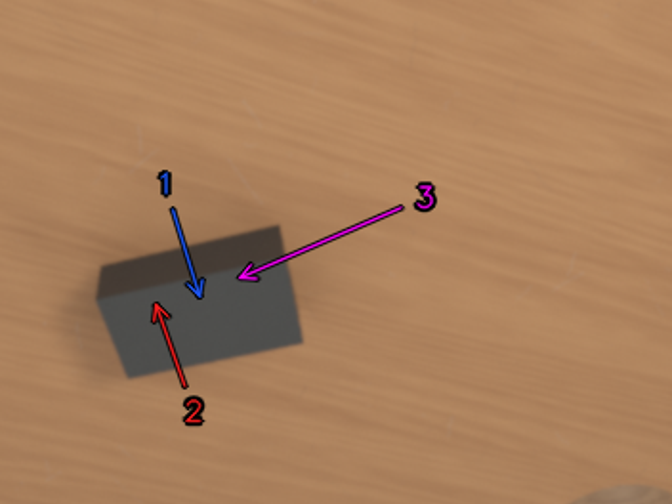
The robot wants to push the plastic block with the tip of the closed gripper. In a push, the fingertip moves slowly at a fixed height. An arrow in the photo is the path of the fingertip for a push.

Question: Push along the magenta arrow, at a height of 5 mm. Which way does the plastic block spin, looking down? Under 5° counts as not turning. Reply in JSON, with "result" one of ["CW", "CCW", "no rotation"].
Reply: {"result": "no rotation"}
